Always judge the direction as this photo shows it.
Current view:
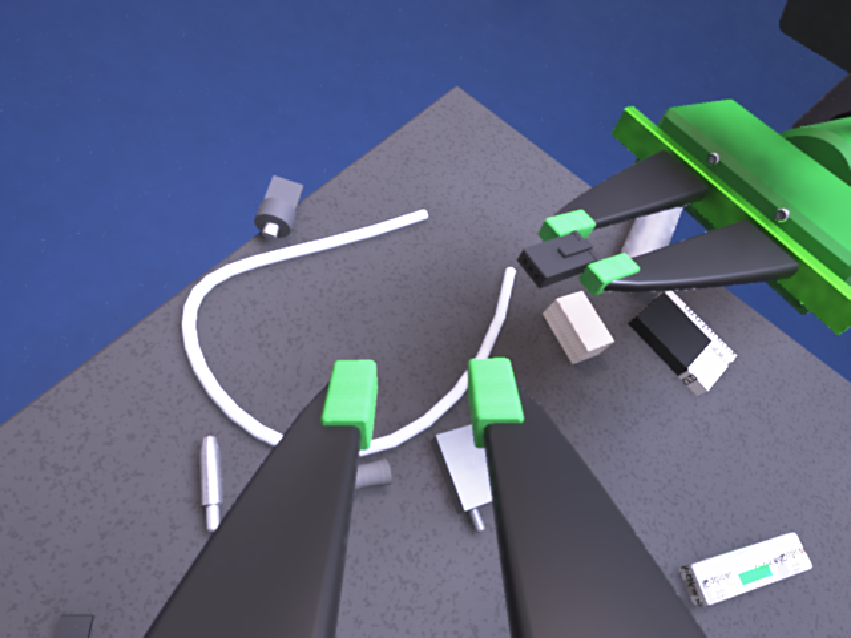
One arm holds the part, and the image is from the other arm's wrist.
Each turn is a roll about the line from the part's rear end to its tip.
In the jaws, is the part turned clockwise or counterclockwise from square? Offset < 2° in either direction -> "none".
Clockwise
